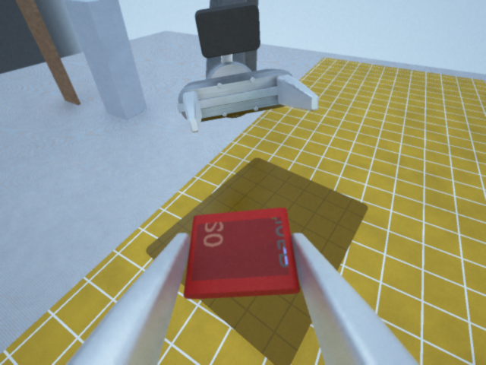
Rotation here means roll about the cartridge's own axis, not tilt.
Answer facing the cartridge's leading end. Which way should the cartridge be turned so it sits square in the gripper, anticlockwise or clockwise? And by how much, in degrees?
Anticlockwise, 9°
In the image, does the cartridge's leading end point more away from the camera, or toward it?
Away
